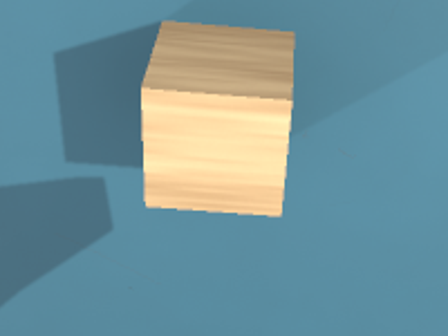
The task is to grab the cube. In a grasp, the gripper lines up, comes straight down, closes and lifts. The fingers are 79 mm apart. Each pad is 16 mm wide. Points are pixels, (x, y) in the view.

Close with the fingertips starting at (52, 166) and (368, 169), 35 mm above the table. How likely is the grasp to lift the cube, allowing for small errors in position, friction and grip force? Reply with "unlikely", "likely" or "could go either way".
could go either way
